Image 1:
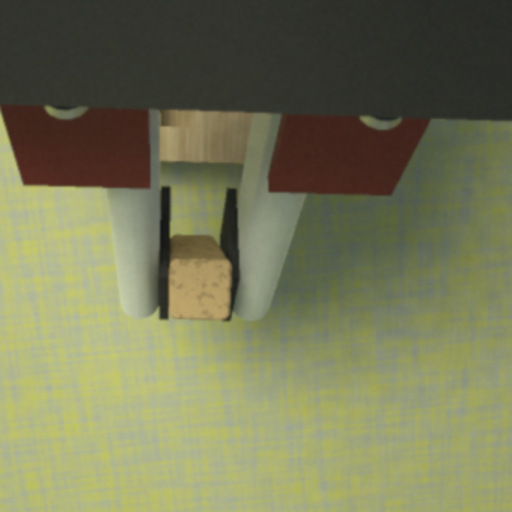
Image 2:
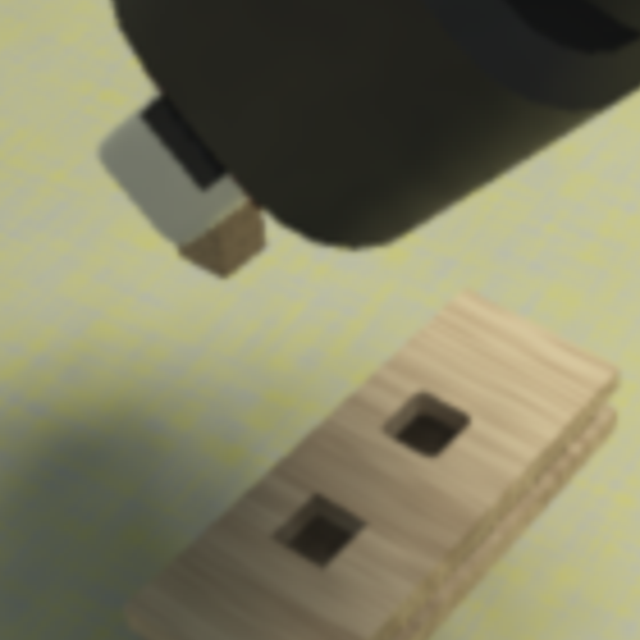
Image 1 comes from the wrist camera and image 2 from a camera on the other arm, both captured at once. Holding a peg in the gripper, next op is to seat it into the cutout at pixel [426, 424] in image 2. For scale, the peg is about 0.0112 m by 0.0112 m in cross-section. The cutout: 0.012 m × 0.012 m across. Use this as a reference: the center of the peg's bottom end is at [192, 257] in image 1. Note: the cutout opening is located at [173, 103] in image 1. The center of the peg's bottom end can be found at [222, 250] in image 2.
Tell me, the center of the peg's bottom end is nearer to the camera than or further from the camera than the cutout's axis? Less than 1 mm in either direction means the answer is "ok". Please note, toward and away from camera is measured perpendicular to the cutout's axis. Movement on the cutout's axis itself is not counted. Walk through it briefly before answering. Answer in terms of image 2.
Tip at [222, 250], cutout at [426, 424]
Gap along the axis ≈ 23.8 mm
Pushed straight in, it lands at [235, 348]
Its miss has a component of 95.3 px further from the camera
Scale that way ≈ 4.22 px/mm
Offset = 95.3 / 4.22 = 22.6 mm
Answer: Further
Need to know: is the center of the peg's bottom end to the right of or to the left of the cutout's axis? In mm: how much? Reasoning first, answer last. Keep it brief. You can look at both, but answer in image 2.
Tip at [222, 250], cutout at [426, 424]
Gap along the axis ≈ 23.8 mm
Pushed straight in, it lands at [235, 348]
Its miss has a component of 184.4 px to the left
Scale that way ≈ 5.86 px/mm
Offset = 184.4 / 5.86 = 31.5 mm
Answer: 31.5 mm left
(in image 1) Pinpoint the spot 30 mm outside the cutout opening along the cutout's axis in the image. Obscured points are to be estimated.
[173, 90]
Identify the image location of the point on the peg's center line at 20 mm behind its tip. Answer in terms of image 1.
[194, 268]
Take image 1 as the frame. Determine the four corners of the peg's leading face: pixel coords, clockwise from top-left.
[171, 235], [213, 237], [211, 277], [171, 276]
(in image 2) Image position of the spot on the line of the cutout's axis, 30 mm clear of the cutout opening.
[422, 301]
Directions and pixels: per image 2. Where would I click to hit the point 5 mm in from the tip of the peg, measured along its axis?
[220, 229]
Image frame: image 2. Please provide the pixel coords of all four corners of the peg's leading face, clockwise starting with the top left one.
[178, 255], [220, 222], [266, 246], [224, 280]
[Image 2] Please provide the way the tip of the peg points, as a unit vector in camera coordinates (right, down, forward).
[-0.09, 0.75, 0.66]
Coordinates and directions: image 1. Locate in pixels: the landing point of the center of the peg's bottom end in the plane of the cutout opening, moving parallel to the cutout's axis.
[189, 246]
